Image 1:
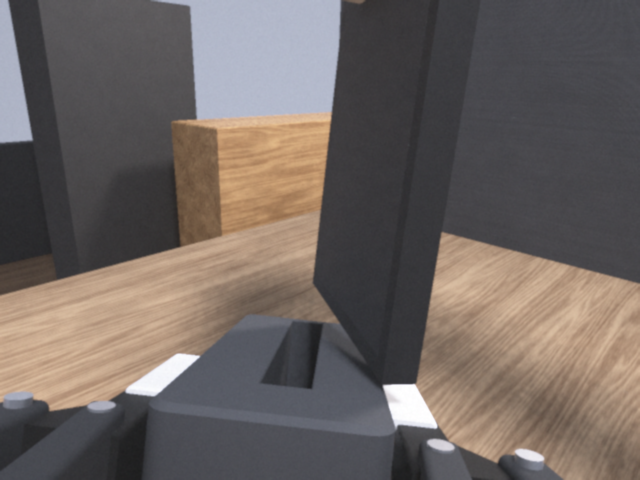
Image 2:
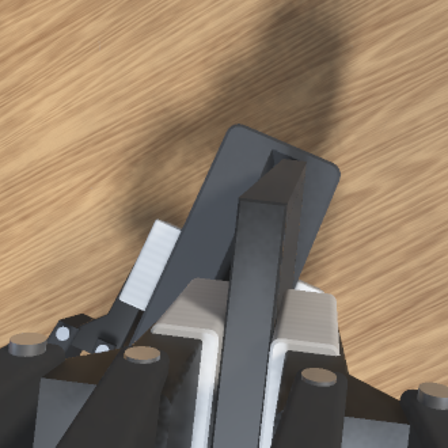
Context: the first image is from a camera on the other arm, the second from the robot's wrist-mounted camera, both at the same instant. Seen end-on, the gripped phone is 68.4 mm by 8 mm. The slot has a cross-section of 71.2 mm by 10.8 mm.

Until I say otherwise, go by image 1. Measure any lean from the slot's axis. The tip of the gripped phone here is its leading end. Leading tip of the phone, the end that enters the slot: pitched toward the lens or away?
Away
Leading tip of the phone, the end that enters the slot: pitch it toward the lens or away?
Toward the lens
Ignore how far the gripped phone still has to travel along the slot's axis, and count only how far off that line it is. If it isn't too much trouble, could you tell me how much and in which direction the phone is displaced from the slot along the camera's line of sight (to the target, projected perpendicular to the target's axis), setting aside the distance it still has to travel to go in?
1 mm away from the camera
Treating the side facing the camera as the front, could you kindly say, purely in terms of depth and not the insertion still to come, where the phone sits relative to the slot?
Behind it
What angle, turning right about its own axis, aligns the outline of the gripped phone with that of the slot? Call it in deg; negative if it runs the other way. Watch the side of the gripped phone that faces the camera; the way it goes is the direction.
-17
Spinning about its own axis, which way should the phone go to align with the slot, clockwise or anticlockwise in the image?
It should go clockwise.
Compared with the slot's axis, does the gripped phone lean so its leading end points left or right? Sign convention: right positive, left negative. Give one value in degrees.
-1
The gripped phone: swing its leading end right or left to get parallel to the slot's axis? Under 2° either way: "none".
none
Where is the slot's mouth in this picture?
(299, 345)
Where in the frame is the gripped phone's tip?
(352, 323)
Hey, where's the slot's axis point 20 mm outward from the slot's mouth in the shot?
(306, 274)
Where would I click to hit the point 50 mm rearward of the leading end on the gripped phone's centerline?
(375, 143)
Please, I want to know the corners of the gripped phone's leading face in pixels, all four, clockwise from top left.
(313, 284), (333, 285), (413, 384), (382, 385)
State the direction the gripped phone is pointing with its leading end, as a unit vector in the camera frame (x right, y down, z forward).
[-0.11, 0.97, 0.21]
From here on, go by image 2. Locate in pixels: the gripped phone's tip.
(283, 261)
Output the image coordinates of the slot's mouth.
(245, 247)
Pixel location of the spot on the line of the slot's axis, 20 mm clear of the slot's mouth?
(241, 248)
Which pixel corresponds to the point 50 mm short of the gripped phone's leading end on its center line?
(271, 302)
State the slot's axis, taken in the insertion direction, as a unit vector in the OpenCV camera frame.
[-0.03, 0.18, 0.98]
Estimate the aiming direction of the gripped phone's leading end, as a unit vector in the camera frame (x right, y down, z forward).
[0.03, 0.00, 1.00]
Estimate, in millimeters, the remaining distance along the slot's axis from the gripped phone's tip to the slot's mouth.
8 mm
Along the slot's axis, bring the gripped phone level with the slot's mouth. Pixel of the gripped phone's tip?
(283, 260)
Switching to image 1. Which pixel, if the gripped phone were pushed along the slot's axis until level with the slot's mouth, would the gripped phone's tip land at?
(349, 349)
